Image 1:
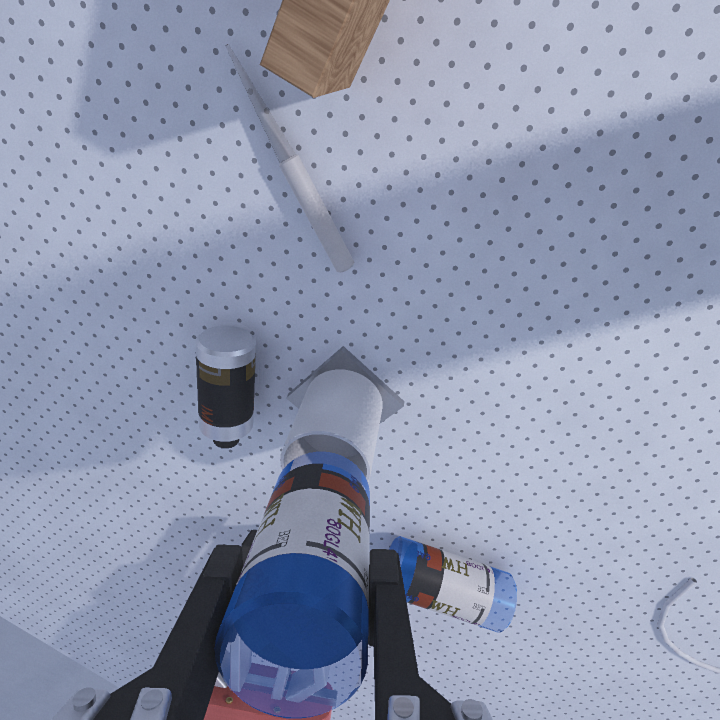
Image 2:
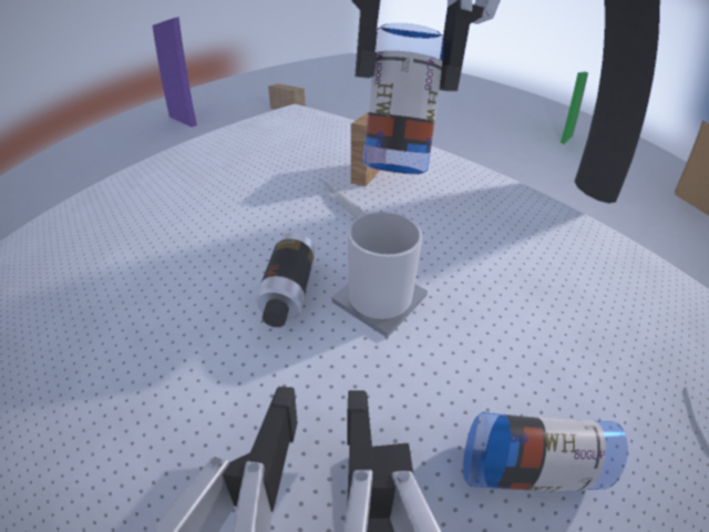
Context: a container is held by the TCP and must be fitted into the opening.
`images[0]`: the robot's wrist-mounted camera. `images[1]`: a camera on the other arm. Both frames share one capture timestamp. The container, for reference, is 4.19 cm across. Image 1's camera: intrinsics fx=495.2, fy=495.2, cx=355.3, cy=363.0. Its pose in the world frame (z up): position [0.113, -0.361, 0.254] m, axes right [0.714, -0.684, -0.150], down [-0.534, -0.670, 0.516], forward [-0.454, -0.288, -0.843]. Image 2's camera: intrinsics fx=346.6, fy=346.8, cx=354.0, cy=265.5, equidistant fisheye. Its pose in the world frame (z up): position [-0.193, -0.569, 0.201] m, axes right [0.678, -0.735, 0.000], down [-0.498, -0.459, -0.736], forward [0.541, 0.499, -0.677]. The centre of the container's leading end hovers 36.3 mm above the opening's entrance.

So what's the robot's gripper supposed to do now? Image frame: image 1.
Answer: Swing the container's tail end 2° left and 18° to the far side, pivoting on its leading end. Move the container 2.5 mm left and 20.9 mm to the far side. Then push it straight in.
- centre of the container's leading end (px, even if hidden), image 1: [322, 493]
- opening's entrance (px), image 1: [324, 467]
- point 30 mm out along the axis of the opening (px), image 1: [312, 511]
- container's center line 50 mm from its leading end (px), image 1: [308, 566]
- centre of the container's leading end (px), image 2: [395, 168]
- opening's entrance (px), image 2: [385, 232]
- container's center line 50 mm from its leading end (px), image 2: [404, 91]
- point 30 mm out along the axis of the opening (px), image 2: [387, 192]
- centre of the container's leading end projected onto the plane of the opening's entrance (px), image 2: [391, 214]
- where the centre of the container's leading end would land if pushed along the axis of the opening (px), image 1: [337, 440]

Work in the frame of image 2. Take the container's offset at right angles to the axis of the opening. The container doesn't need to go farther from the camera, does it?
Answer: No, it doesn't.

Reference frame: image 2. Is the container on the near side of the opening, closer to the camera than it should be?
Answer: No

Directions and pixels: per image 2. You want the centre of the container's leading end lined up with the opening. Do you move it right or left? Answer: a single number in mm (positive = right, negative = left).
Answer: -3.6
